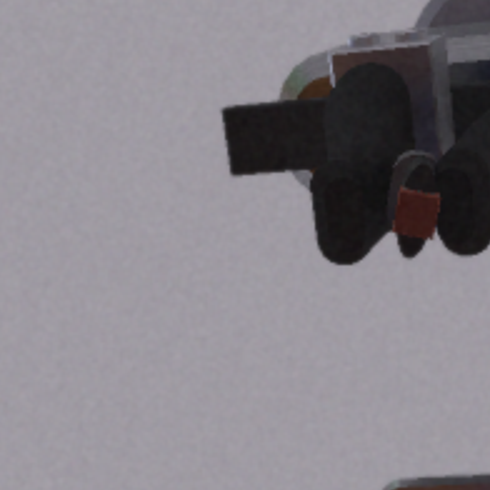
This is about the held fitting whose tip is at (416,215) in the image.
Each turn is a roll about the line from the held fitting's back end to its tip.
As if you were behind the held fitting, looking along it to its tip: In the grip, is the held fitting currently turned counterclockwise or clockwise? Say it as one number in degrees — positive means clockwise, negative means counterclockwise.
-15

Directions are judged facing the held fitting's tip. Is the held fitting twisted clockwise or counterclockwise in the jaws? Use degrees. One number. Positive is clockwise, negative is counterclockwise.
+15

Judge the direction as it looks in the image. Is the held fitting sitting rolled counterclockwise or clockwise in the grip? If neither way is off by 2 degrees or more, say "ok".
Clockwise

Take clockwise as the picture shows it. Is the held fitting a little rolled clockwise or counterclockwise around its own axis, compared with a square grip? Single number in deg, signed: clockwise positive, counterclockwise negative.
+15
